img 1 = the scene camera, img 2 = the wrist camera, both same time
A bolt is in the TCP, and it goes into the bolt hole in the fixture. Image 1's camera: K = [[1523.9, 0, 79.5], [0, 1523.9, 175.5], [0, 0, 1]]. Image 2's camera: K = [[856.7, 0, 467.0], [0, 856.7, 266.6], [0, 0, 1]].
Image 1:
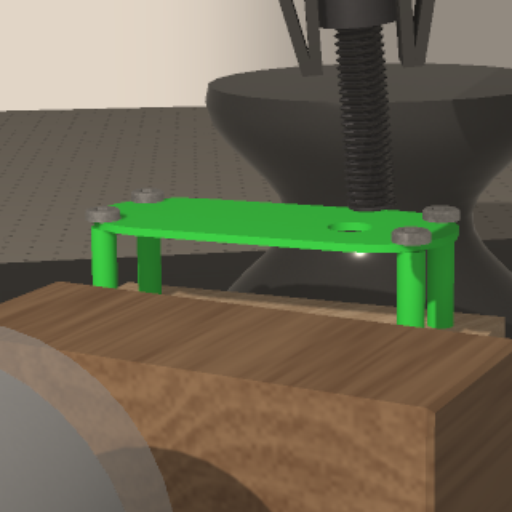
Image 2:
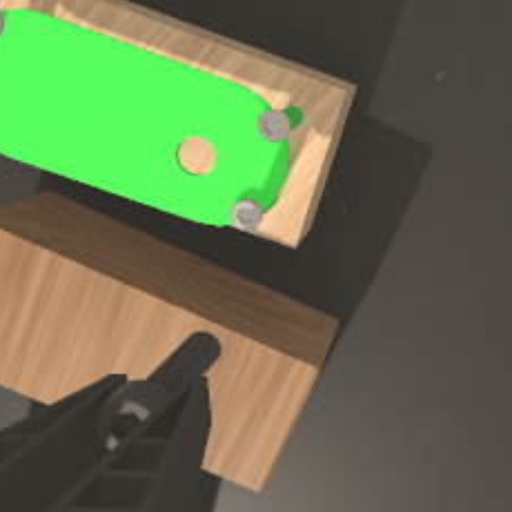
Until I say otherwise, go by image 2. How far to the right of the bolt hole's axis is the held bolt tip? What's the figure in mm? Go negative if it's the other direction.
1.9
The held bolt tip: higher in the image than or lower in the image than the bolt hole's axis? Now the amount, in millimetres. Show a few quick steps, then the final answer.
Leading end at (203, 347), bolt hole at (195, 156)
Gap along the axis ≈ 11.7 mm
Pushed straight in, it lands at (218, 329)
Its miss has a component of 173.6 px toward the bottom of the picture
Scale that way ≈ 4.41 px/mm
Offset = 173.6 / 4.41 = 39.4 mm
Final answer: 39.4 mm lower
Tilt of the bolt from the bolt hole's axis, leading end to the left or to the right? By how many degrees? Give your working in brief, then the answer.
Leading end at (203, 347)
30 mm back along its center line: (145, 411)
If it were straight, that would be at (156, 405)
The difference has a component of 12.2 px to the left
At about 5.57 px/mm, that's 12.2 / 5.57 = 2.2 mm
Its rear end leans asin(2.2 / 30) = 4° that way, so its leading end points to the right
Final answer: 4° right
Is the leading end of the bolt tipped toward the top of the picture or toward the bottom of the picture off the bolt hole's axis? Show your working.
Leading end at (203, 347)
30 mm back along its center line: (145, 411)
If it were straight, that would be at (156, 405)
The difference has a component of 5.7 px toward the bottom of the picture
At about 5.14 px/mm, that's 5.7 / 5.14 = 1.1 mm
Its rear end leans asin(1.1 / 30) = 2° that way, so its leading end points toward the top of the picture
Final answer: Up
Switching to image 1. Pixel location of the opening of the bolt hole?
(350, 226)
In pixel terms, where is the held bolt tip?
(371, 206)
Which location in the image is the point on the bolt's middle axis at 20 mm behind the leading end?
(362, 83)
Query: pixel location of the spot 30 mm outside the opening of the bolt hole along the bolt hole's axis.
(349, 67)
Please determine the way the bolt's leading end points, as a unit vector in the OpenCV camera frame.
[0.11, 0.97, 0.20]
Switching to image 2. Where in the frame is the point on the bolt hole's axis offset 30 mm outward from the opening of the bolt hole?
(147, 178)
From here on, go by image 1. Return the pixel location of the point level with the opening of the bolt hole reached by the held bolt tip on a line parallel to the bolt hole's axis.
(371, 277)
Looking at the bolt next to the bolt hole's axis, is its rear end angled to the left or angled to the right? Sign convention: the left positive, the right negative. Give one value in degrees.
4
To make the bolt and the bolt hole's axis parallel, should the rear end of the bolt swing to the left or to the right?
Right
